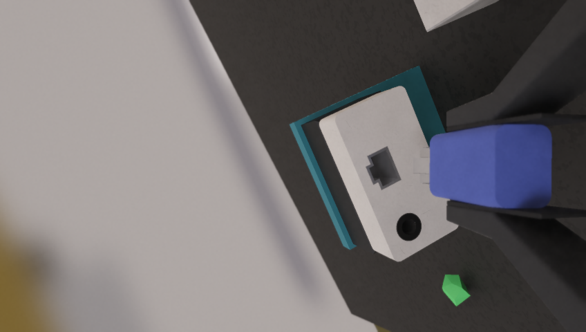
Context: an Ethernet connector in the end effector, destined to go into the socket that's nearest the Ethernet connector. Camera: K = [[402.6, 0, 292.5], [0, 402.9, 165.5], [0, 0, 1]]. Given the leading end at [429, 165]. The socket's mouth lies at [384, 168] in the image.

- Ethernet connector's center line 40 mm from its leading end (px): [500, 166]
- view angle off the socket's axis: 27°
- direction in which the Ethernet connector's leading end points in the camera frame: [-0.07, -0.01, 1.00]
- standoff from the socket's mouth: 20.8 mm
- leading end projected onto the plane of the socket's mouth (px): [397, 164]
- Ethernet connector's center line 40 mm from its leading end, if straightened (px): [528, 168]

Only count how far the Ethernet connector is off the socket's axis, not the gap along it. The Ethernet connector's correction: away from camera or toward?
Toward the camera.

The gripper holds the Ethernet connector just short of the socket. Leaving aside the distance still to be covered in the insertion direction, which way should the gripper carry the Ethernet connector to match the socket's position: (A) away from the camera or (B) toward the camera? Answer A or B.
B

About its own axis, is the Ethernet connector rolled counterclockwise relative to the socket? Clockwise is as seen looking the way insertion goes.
no

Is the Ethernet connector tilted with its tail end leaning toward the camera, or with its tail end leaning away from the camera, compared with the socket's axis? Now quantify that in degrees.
toward, 11°

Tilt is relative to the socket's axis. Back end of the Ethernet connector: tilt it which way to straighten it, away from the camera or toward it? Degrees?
Away from the camera, 11°
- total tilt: 11°
